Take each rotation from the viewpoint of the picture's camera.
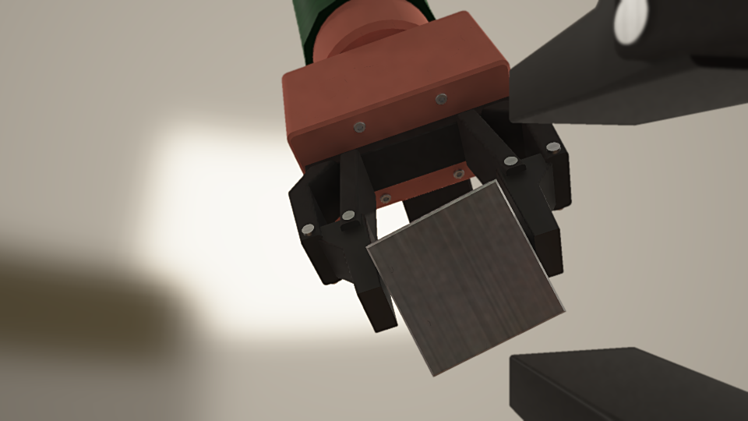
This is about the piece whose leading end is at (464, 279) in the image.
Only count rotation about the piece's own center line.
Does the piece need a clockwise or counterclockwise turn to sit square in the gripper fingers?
clockwise
